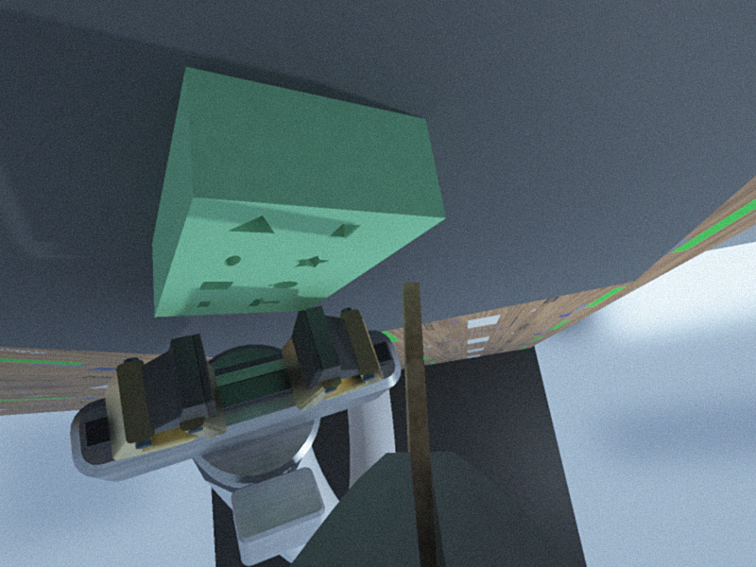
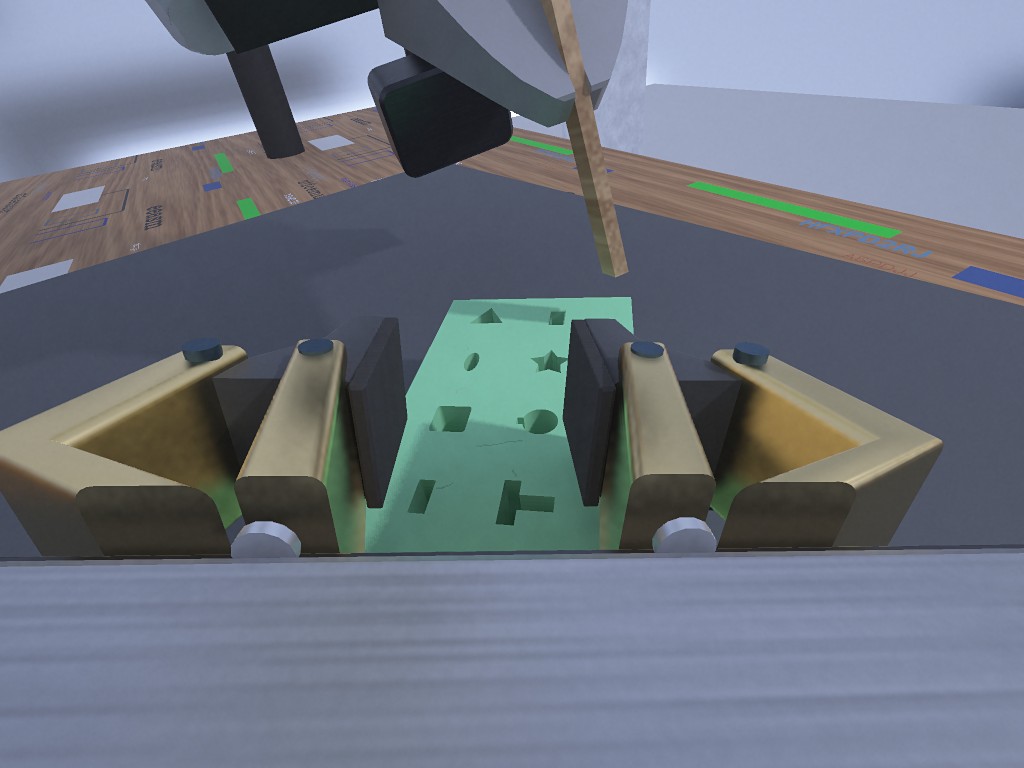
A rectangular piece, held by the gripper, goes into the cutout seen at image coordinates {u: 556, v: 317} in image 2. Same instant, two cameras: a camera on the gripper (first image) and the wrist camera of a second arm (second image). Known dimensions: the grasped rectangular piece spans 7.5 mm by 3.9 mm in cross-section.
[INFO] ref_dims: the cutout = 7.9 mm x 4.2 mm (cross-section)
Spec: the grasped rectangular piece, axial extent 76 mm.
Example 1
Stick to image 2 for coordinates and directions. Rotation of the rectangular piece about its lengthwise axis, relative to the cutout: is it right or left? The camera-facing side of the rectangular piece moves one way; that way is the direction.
right
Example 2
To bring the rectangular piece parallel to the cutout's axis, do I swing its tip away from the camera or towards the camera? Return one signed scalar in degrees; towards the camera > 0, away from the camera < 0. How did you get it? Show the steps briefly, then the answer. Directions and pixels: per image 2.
If it were straight, the rectangular piece would be seen about 64° from end-on
It's seen about 73° from end-on
Its rear end leans 73 - 64 = 9° away from the camera, so its tip points towards the camera
=> -9
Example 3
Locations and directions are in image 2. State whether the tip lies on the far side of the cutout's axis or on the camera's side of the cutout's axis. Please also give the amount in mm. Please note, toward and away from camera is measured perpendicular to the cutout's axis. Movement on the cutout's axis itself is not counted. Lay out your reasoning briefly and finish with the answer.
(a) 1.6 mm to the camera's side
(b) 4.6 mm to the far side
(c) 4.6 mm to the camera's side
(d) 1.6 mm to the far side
Image 2: tip at (615,272), cutout at (556,317)
Image 1: tip at (410,289), cutout at (344,231)
Let g be the gap along the axis, d the offset away from image 2's camera, and s the offset to the right in image 2
s ≈ 16.3 mm
In image 2 it looks 10.8 mm out along the axis: 0.86 g + 0.52 d - 0.03 s = 10.8
In image 1 it looks 16.1 mm out along the axis: 0.93 g - 0.33 d + 0.15 s = 16.1
Solving: g = 14.1 mm, d = -1.6 mm
=> a
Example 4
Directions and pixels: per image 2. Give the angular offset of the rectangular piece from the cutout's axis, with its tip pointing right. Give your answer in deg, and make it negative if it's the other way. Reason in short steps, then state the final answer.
Tip at (615,272)
50 mm back along its center line: (565,58)
If it were straight, that would be at (622,43)
The difference has a component of 56.2 px left
At about 4.84 px/mm, that's 56.2 / 4.84 = 11.6 mm
Its rear end leans asin(11.6 / 50) = 13° that way, so its tip points right
=> +13
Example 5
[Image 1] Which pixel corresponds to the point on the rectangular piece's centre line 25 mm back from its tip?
(415,390)
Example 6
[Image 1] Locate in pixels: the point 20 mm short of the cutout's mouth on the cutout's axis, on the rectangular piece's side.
(355,315)
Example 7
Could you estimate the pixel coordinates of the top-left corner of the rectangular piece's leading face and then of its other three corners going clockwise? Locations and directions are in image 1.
(403,282), (419,282), (417,296), (402,296)
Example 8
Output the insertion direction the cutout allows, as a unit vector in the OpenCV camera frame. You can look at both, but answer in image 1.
[-0.15, -0.96, 0.24]
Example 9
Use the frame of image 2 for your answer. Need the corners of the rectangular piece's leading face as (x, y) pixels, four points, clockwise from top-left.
(602,272), (614,267), (628,271), (615,277)
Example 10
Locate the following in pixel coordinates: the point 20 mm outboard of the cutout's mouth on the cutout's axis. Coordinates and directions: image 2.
(553,252)
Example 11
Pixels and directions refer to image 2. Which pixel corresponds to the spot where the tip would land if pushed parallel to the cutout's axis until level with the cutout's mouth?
(613,317)
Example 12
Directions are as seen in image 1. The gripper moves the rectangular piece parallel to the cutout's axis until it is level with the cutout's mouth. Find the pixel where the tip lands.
(401,235)
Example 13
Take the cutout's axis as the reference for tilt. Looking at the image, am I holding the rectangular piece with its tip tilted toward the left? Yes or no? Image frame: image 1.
No
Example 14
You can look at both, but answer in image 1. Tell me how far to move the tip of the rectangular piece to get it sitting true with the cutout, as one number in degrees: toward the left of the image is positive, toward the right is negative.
7°
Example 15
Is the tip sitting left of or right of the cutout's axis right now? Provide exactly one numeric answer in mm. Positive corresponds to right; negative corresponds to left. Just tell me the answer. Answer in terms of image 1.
+13.5
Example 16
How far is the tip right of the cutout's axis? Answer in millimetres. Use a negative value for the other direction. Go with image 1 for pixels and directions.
+13.5
